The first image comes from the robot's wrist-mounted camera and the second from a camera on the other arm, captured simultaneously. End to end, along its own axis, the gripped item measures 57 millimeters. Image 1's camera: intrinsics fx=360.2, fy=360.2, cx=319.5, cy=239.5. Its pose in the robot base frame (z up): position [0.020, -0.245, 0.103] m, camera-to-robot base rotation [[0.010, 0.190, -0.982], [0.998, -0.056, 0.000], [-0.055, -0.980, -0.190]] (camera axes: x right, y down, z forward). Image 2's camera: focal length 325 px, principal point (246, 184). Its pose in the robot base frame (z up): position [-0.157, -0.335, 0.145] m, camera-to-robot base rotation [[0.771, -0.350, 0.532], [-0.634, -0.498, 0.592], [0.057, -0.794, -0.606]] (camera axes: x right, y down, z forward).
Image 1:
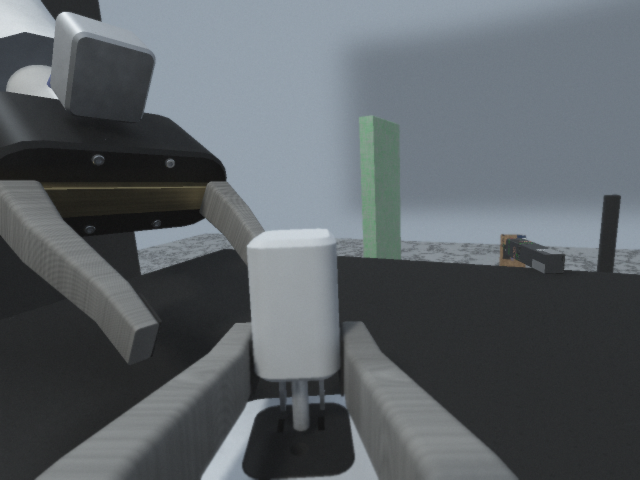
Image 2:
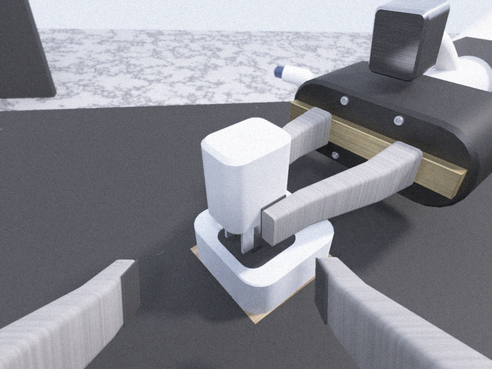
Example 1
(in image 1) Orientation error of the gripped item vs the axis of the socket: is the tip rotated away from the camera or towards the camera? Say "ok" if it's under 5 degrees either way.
ok
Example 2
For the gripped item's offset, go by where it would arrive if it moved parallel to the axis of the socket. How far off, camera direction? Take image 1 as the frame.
5 mm too far from the camera.
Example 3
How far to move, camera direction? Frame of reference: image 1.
5 mm toward the camera.
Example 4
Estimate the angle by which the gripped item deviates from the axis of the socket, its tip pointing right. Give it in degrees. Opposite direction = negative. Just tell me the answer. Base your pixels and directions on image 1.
-1
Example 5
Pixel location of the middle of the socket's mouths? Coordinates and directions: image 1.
(300, 435)
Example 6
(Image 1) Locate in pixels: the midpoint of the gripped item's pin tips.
(302, 415)
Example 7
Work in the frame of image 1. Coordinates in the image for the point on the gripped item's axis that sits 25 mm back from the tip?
(298, 338)
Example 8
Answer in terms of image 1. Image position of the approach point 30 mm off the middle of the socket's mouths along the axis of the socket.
(293, 338)
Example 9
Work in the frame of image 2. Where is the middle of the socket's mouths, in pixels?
(256, 236)
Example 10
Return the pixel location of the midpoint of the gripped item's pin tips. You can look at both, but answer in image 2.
(247, 237)
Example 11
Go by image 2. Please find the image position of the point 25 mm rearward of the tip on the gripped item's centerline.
(247, 199)
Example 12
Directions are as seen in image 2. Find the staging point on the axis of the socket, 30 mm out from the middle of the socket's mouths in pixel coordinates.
(257, 191)
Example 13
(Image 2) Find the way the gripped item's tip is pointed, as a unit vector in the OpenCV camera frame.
[0.01, 0.77, 0.63]
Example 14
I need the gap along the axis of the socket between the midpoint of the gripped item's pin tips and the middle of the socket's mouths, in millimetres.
3
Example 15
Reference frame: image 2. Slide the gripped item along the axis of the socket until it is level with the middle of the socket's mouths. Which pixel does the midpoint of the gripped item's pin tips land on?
(247, 240)
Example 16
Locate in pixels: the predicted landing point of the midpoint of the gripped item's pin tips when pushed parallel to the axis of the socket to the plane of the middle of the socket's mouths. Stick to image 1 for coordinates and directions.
(303, 423)
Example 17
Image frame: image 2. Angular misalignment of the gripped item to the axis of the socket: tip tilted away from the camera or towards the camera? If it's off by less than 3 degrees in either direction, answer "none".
none
